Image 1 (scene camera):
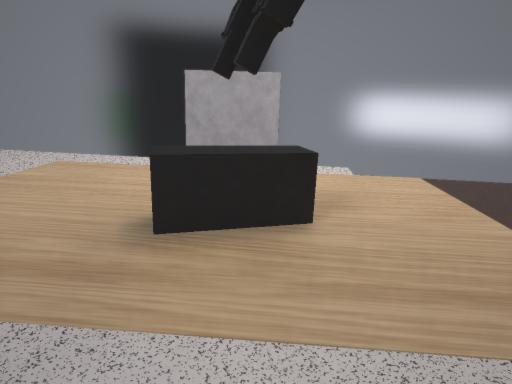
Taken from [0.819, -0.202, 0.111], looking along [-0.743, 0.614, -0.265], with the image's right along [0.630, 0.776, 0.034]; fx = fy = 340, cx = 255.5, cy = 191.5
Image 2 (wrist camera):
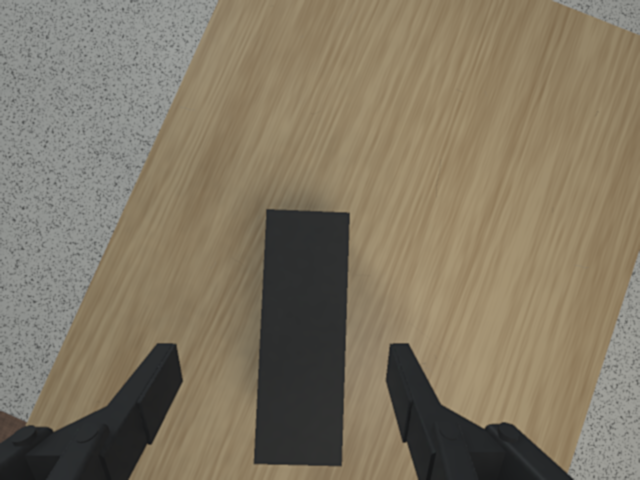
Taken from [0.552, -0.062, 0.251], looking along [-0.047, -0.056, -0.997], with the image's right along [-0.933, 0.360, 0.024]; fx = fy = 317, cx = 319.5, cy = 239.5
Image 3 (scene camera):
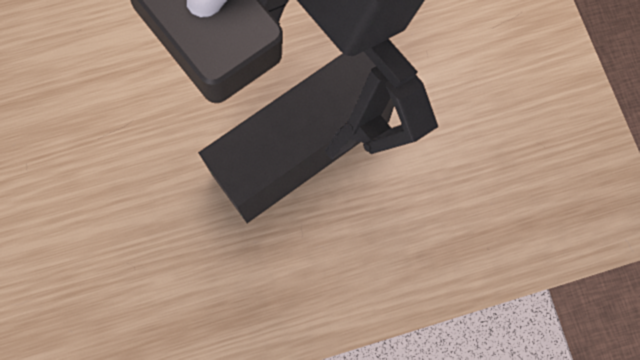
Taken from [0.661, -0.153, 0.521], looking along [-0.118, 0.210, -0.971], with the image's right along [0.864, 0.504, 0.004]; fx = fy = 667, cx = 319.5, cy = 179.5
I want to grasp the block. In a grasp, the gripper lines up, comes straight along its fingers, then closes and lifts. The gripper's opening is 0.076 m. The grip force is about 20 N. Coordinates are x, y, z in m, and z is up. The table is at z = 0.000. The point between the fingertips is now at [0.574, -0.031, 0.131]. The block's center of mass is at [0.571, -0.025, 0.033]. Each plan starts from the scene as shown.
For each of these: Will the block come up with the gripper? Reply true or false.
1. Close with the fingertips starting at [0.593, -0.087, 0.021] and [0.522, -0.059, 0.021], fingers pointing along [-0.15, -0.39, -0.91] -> true
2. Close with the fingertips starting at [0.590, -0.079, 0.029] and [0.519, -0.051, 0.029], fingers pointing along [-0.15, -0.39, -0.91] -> true
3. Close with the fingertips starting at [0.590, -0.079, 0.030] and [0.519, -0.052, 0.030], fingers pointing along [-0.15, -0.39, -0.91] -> true
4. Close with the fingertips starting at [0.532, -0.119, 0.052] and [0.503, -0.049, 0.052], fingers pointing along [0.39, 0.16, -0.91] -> false
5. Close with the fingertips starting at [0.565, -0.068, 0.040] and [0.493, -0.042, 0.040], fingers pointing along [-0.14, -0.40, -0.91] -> false
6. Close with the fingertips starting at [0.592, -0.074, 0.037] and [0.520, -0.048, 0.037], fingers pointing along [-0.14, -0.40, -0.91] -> true
